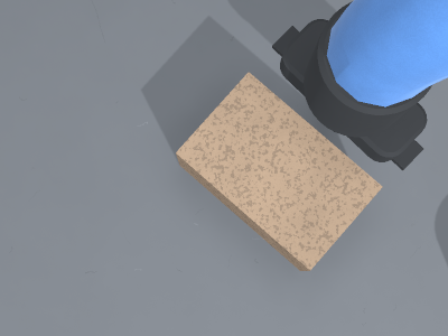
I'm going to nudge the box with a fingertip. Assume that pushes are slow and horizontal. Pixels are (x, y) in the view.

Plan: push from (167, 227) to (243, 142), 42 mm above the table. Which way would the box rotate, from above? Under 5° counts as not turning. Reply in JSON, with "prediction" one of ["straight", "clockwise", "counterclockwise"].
{"prediction": "clockwise"}
